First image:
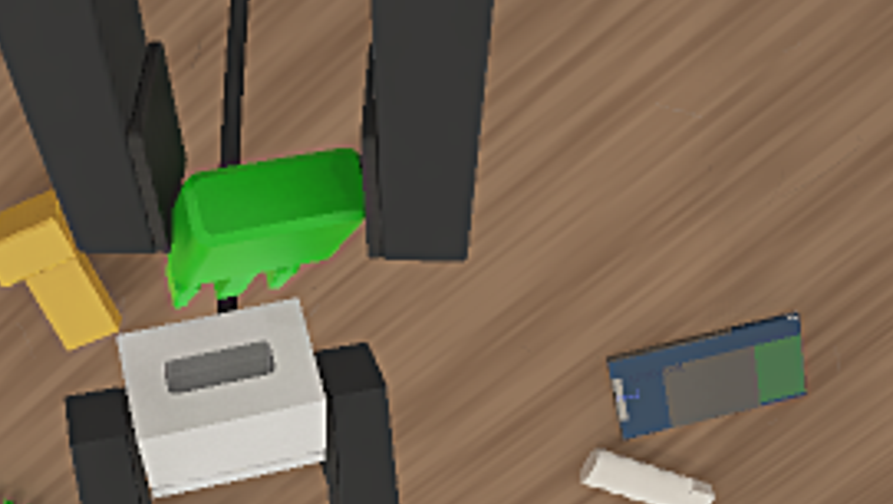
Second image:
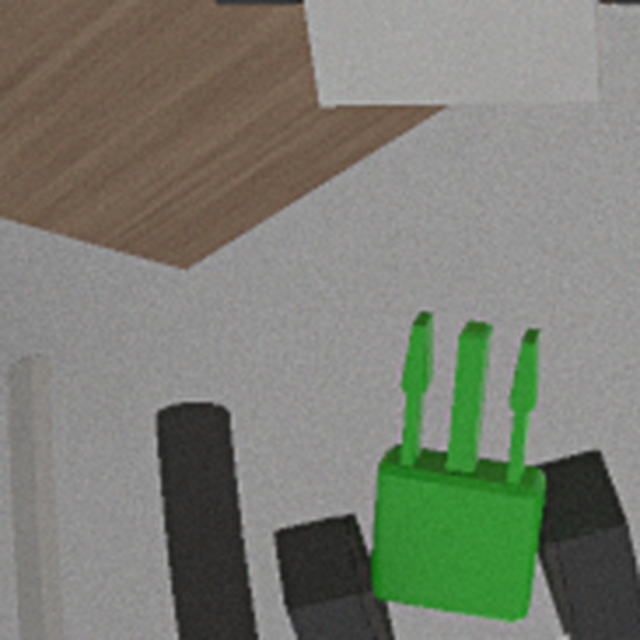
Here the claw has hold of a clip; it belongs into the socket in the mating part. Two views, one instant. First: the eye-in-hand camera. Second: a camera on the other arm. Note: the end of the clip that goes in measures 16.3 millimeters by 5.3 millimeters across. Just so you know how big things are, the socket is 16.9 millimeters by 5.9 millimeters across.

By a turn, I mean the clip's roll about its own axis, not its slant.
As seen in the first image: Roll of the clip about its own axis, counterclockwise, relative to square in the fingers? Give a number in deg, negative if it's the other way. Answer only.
17.4
